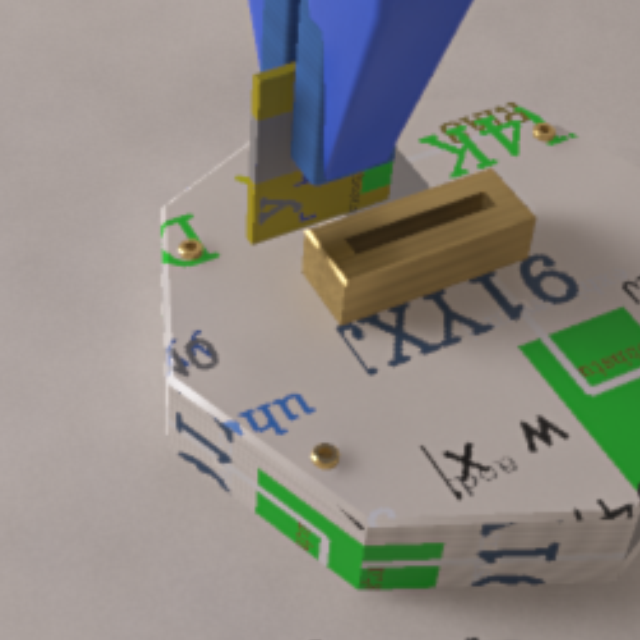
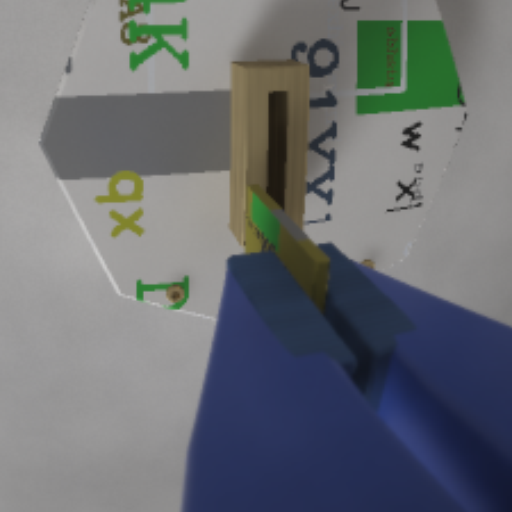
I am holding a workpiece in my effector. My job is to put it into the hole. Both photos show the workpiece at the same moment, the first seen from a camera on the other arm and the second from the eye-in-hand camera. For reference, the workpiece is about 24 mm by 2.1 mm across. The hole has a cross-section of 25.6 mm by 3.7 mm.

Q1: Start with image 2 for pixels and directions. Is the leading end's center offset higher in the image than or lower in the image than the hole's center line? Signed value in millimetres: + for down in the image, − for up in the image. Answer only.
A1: 16
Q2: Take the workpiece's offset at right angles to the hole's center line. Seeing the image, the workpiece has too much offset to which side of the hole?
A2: The left
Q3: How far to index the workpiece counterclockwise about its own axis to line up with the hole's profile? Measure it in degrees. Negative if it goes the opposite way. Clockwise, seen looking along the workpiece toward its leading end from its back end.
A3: 0
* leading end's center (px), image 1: x=318, y=218
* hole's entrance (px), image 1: x=421, y=222
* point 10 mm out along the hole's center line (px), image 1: x=428, y=174
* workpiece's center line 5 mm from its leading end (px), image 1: x=320, y=195
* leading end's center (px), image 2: x=250, y=244
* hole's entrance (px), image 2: x=277, y=159
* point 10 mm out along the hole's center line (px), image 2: x=296, y=175
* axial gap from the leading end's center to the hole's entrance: 2 mm
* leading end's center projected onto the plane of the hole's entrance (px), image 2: x=246, y=239
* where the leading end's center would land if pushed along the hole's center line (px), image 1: x=317, y=229
